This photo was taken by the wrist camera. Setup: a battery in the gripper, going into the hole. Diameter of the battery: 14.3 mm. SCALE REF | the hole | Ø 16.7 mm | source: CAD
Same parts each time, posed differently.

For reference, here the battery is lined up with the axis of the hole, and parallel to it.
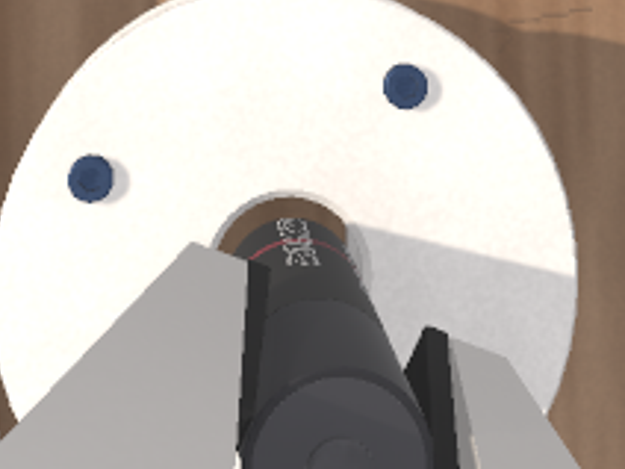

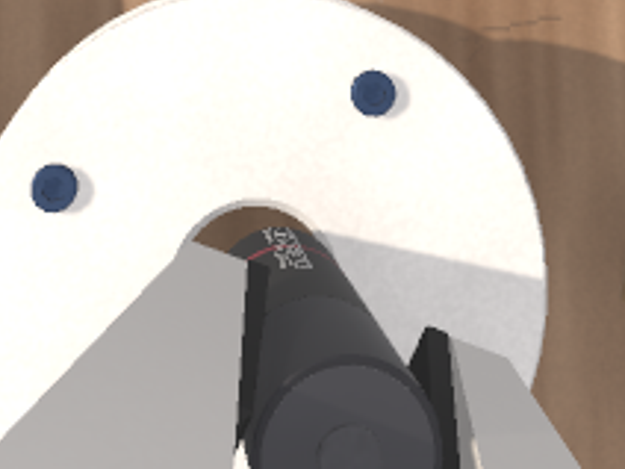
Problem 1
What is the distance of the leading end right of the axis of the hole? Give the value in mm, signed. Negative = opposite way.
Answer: 2.3

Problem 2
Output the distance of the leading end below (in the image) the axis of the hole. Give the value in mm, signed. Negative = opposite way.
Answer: 0.4

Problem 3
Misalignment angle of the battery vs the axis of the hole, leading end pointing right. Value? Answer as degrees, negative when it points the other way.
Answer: -1

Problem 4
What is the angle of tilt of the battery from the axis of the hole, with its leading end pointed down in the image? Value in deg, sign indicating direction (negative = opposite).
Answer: 1

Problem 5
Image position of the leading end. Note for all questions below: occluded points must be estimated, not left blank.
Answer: (277, 295)

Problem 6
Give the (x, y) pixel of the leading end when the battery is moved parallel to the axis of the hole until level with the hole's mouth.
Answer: (275, 290)

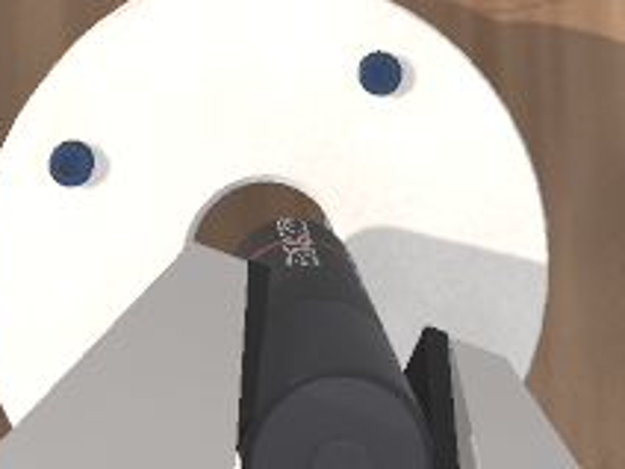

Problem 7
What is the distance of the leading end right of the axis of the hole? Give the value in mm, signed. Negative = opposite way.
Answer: 2.4

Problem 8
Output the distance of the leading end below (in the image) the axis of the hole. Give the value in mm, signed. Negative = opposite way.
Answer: 1.0

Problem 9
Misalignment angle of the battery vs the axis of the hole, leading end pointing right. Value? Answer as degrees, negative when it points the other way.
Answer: 0

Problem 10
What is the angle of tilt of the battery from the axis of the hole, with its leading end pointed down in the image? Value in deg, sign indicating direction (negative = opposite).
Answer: 0

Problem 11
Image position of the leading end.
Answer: (290, 285)

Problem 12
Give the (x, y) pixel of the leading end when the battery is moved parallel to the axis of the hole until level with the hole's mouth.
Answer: (286, 267)

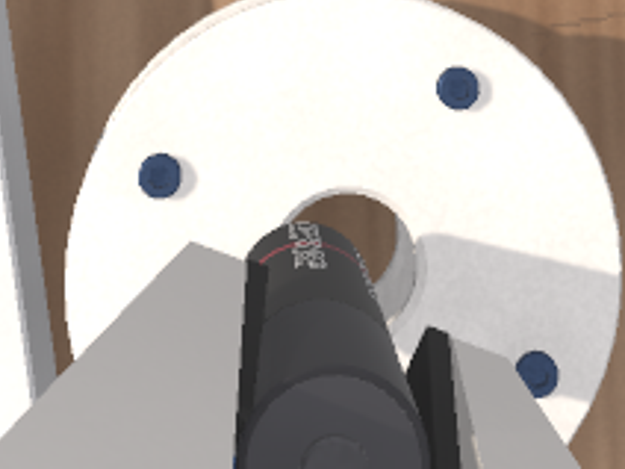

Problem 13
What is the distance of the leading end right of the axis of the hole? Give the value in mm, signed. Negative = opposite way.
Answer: -6.0

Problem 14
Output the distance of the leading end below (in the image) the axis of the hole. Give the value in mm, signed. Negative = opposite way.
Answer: -0.8

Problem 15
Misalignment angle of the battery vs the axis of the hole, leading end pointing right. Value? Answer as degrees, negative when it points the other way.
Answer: 2

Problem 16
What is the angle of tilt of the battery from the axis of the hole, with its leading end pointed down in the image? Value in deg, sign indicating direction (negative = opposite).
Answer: 1

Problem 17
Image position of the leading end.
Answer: (303, 289)

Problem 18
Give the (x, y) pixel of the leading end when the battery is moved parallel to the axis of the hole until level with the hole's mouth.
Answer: (295, 262)

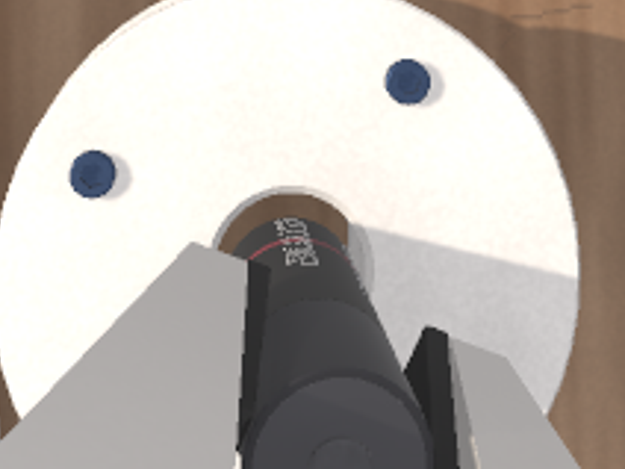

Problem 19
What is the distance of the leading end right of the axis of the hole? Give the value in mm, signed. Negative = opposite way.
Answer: -0.3

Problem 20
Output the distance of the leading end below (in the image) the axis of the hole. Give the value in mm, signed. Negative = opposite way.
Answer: 0.5

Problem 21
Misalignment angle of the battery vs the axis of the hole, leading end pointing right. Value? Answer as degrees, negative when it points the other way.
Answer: 0

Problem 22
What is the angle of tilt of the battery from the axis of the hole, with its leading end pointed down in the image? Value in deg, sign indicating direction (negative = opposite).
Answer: 0

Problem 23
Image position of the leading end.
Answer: (289, 284)

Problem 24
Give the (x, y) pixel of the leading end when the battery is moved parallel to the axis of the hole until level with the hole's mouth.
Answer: (287, 276)

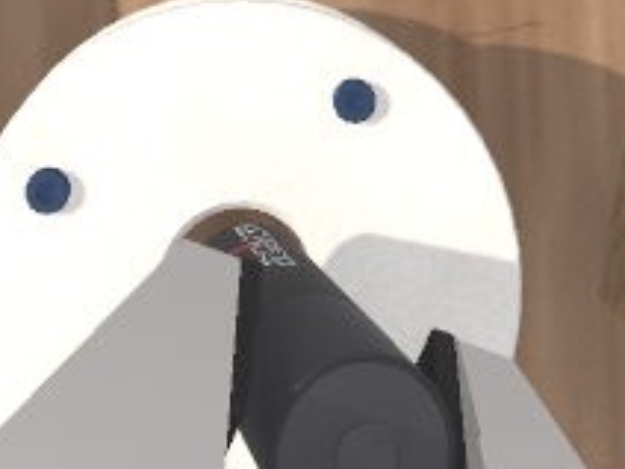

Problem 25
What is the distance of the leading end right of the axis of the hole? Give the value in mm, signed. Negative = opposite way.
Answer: 0.4

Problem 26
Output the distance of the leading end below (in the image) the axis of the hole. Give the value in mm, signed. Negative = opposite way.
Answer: -1.8

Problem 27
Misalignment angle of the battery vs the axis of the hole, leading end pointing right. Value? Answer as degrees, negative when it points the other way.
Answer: -8

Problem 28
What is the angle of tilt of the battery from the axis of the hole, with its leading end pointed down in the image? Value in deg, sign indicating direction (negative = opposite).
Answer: 2

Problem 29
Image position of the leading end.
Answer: (246, 292)

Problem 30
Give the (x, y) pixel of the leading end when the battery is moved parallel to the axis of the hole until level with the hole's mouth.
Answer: (243, 269)

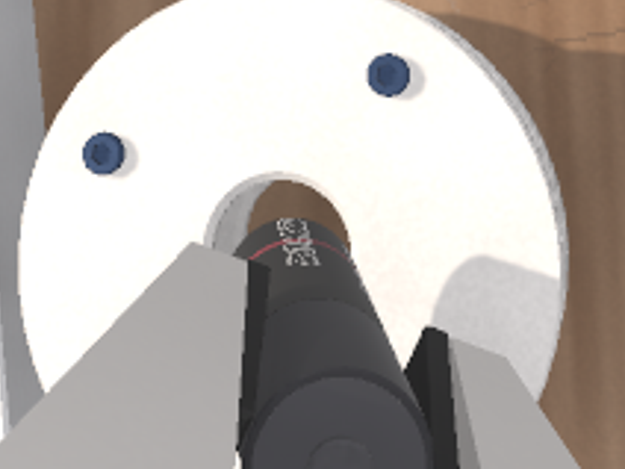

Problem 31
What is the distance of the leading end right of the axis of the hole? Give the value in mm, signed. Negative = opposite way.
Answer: 4.0

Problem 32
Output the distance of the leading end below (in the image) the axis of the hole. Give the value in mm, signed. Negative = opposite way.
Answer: 1.6

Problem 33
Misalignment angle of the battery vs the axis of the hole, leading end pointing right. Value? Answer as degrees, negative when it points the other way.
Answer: -16

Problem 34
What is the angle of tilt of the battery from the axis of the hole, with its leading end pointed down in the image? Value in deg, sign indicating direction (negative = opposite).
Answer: -7

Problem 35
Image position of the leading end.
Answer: (290, 285)

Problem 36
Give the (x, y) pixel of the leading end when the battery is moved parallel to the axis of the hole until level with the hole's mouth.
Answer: (313, 270)

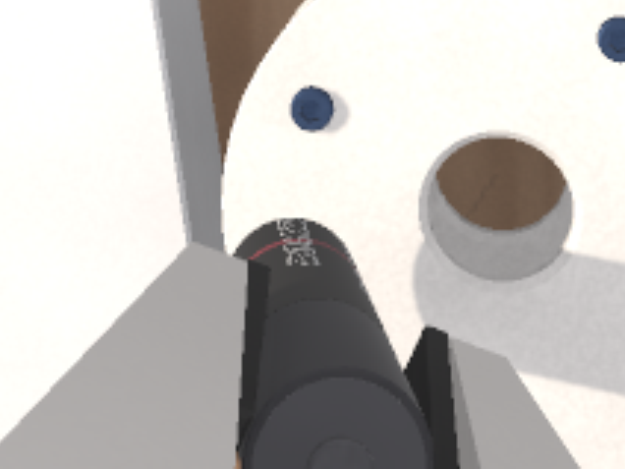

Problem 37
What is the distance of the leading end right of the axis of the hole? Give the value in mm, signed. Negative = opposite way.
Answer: -20.8

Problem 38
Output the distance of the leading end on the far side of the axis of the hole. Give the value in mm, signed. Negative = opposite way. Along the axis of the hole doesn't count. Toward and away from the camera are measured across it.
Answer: 9.0

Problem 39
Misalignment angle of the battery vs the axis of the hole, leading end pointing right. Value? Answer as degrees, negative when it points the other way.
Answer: -11

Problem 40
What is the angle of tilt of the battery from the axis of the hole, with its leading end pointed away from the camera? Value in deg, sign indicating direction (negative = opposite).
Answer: 9

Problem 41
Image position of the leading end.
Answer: (290, 285)

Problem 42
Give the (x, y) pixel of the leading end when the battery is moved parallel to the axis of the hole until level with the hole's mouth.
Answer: (306, 244)
